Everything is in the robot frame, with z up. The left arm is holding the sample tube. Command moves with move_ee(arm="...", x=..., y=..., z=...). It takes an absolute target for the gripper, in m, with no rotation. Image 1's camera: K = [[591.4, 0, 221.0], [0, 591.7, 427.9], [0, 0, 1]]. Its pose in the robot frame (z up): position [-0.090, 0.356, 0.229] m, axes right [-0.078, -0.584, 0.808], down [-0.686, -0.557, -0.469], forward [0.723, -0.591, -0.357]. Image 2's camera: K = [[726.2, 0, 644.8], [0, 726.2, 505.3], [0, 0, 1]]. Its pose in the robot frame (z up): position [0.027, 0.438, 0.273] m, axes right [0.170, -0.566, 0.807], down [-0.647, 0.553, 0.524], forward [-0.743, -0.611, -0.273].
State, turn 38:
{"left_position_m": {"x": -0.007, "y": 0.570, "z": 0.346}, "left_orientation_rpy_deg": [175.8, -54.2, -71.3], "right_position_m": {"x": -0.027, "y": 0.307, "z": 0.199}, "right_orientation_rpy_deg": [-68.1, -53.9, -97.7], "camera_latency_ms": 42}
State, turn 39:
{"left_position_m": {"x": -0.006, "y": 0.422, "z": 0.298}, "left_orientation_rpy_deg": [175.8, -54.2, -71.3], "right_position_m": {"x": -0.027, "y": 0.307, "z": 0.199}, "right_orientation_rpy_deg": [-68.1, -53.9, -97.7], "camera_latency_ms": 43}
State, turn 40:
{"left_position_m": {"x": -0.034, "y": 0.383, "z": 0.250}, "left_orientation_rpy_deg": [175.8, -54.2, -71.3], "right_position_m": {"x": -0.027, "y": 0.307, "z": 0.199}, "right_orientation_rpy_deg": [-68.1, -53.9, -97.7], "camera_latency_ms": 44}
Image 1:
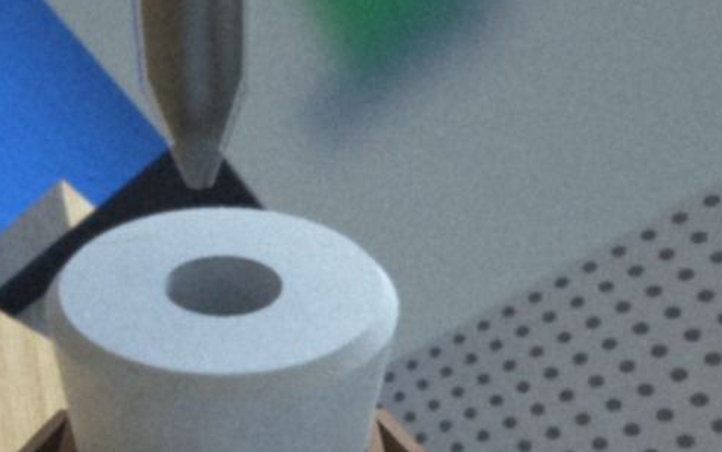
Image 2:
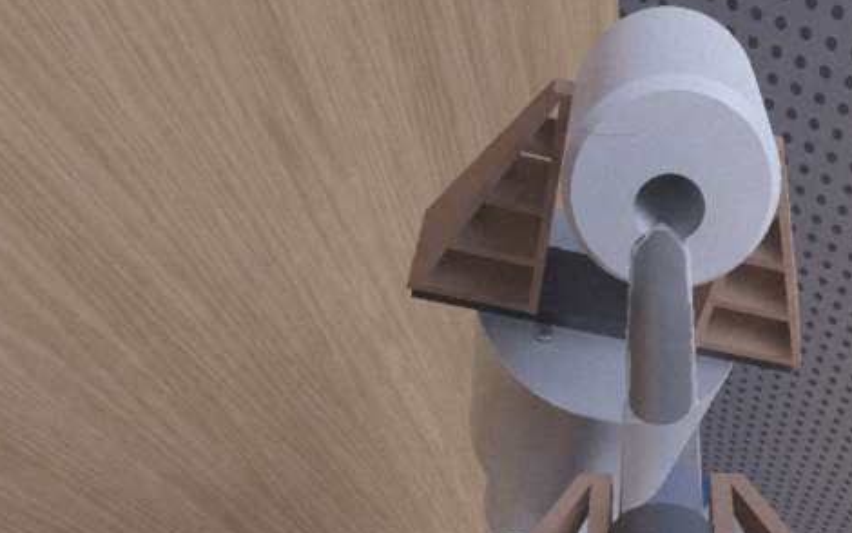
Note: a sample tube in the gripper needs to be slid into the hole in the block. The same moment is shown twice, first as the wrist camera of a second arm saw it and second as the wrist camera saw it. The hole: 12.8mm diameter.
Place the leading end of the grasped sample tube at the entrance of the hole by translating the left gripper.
move_ee(arm="left", x=-0.035, y=0.373, z=0.246)
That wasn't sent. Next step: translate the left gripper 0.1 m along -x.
move_ee(arm="left", x=-0.134, y=0.383, z=0.250)
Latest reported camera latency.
44 ms
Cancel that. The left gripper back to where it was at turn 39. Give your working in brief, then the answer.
Now at {"x": -0.034, "y": 0.383, "z": 0.250}
Move by {"x": 0.028, "y": 0.039, "z": 0.048}
x: -0.034 + 0.028 = -0.006
y: 0.383 + 0.039 = 0.422
z: 0.250 + 0.048 = 0.298
Answer: move_ee(arm="left", x=-0.006, y=0.422, z=0.298)
